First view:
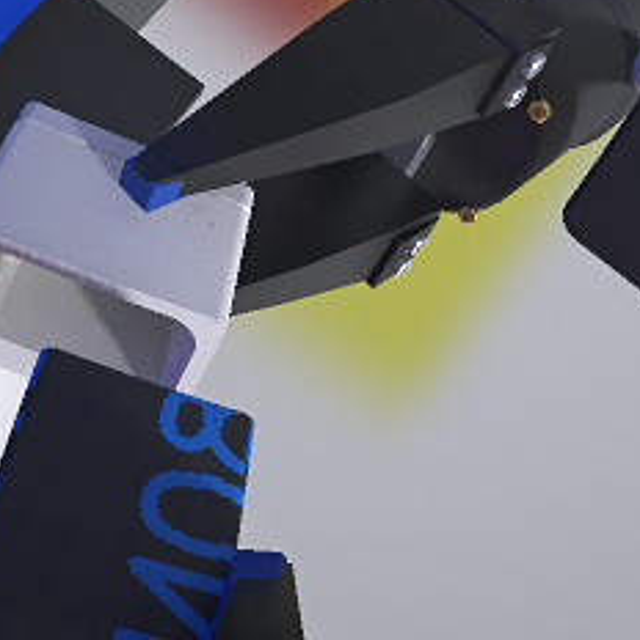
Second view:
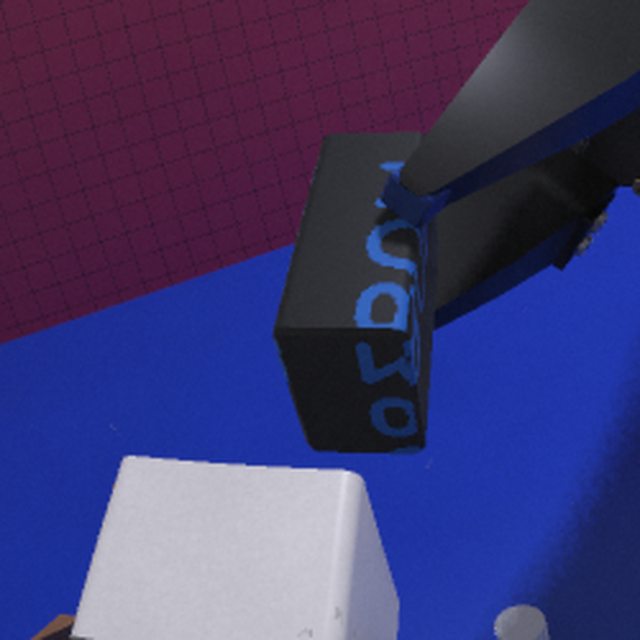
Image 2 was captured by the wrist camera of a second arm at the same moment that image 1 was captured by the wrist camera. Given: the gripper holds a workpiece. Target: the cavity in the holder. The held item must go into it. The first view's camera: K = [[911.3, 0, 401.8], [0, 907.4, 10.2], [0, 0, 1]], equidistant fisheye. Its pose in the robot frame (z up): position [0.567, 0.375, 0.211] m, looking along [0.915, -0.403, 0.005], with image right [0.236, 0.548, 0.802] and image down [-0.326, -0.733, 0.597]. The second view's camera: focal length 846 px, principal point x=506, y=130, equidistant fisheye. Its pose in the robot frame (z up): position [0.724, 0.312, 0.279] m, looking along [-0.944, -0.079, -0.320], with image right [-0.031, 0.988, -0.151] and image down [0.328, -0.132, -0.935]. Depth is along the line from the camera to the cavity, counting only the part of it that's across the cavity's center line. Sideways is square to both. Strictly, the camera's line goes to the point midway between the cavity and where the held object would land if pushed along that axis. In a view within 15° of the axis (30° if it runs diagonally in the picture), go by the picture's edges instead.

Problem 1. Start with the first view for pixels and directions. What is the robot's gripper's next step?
Move the workpiece 11 mm left and 10 mm away from the camera. Then slide it straight in.
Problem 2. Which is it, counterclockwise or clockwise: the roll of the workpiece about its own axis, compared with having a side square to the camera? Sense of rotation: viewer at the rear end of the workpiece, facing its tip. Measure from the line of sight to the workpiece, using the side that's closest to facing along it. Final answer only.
clockwise
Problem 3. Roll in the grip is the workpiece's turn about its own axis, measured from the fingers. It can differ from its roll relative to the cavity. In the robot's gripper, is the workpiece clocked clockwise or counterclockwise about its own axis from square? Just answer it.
clockwise
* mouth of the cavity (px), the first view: x=71, y=335
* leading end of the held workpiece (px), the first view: x=136, y=414
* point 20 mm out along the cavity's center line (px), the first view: x=32, y=446
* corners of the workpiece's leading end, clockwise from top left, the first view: x=49, y=344, x=252, y=415, x=214, y=472, x=30, y=409
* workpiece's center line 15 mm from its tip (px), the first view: x=110, y=514
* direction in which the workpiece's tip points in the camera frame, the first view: [0.01, -0.48, 0.88]
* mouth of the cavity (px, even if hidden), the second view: x=272, y=544
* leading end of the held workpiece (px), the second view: x=352, y=400
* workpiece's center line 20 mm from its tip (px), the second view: x=368, y=291
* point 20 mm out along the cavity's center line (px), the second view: x=293, y=423
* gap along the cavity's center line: 16 mm
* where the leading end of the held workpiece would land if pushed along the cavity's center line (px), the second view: x=338, y=507
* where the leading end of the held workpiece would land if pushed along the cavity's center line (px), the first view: x=161, y=319
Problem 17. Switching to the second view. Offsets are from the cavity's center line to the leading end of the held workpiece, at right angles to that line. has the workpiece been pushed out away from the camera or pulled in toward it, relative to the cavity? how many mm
pulled in toward the camera, 13 mm
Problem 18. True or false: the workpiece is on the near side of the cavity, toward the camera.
True
